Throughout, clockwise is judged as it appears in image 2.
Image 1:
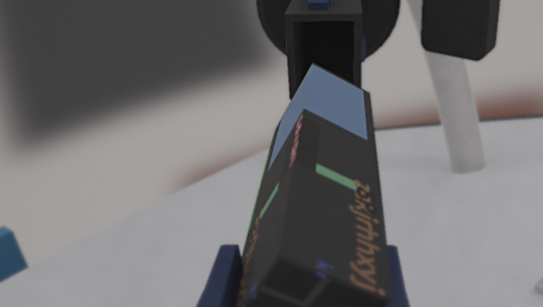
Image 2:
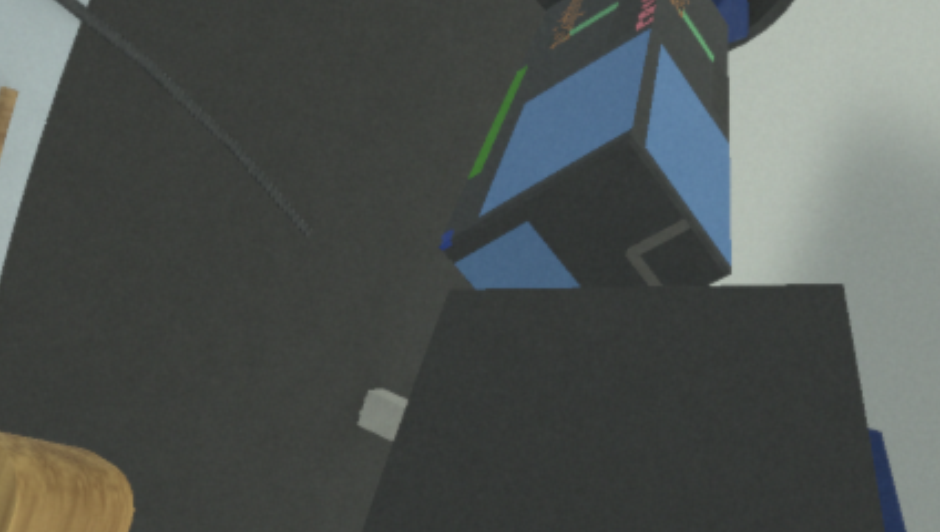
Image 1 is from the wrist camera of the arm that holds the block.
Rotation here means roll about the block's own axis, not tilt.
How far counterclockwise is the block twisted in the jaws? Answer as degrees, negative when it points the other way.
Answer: 30
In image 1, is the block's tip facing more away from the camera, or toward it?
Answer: Away
